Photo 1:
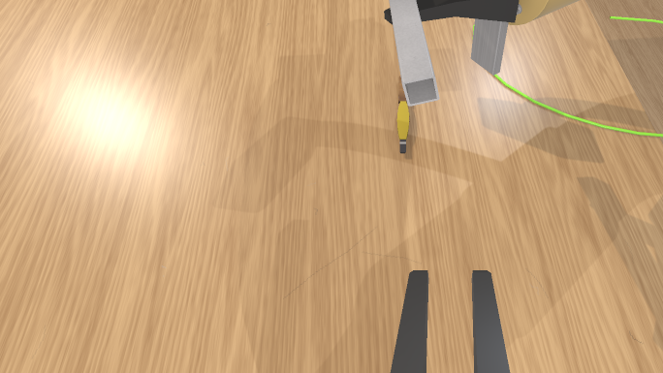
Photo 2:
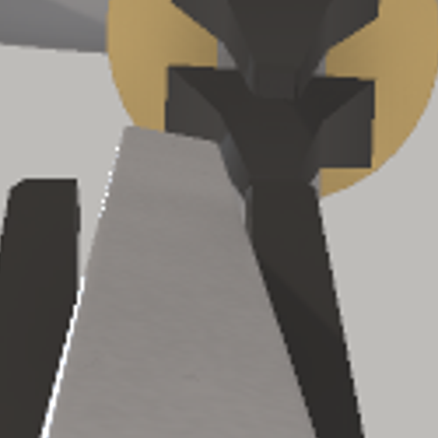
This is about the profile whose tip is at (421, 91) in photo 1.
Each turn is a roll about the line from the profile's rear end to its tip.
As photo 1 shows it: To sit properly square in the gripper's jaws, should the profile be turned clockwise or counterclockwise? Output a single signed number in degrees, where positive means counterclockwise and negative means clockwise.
-10.6
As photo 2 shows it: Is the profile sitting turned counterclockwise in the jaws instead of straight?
No
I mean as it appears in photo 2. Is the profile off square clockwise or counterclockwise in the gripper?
Clockwise
